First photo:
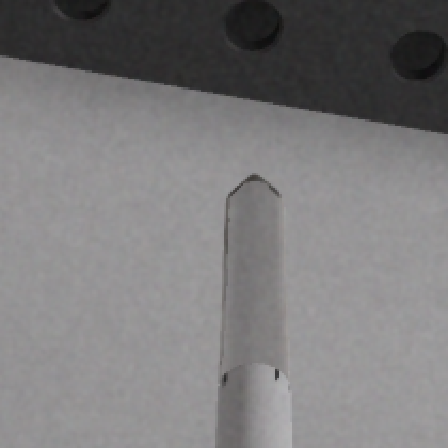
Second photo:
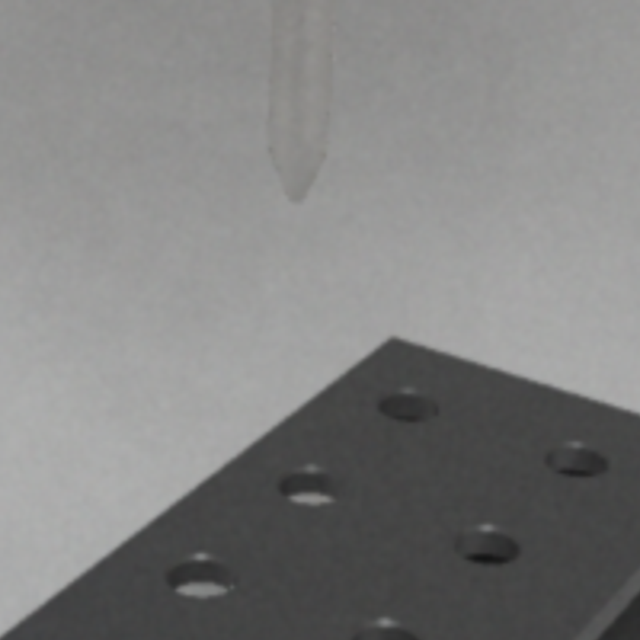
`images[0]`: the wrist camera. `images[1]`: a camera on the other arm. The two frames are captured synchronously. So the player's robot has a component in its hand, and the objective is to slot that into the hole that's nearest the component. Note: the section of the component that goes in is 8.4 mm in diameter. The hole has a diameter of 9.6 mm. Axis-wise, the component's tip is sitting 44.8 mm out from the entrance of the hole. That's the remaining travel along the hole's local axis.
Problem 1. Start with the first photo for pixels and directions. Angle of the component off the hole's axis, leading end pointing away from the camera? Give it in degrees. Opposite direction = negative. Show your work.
If it were straight, the component would be seen about 31° from end-on
It's seen about 30° from end-on
Its rear end leans 31 - 30 = 1° closer to the camera, so its leading end points farther from the camera
Answer: 1

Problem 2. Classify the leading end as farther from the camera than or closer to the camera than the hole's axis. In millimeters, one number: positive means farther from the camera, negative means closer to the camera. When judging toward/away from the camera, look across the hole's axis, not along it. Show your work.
The first photo: leading end at [254, 180], hole at [252, 27]
The second photo: leading end at [295, 200], hole at [312, 484]
Let g be the gap along the axis, d the offset away from the first photo's camera, and s the offset to the right in the first photo
s ≈ -0.1 mm
In the first photo it looks 22.1 mm out along the axis: 0.42 g + 0.91 d = 22.1
In the second photo it looks 39.1 mm out along the axis: 0.86 g + 0.16 d - 0.49 s = 39.1
Solving: g = 44.7 mm, d = 3.6 mm
Answer: 3.6

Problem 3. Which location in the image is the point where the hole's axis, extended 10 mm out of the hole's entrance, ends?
[252, 52]

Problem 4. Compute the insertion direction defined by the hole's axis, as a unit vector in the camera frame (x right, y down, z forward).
[-0.02, -0.57, 0.82]

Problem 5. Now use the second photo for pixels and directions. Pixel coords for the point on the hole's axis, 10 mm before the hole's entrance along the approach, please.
[313, 426]

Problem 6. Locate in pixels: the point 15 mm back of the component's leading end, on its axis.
[300, 95]

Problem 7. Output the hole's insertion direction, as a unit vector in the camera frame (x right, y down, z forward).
[-0.07, 0.80, 0.60]

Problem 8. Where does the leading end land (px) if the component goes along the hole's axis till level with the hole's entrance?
[288, 479]

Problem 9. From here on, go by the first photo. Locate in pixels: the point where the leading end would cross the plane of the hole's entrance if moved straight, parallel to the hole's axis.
[252, 46]

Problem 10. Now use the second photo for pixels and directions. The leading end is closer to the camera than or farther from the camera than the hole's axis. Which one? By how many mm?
1.2 mm farther

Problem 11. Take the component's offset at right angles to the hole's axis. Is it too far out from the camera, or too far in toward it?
Too far out from the camera, 1.2 mm.
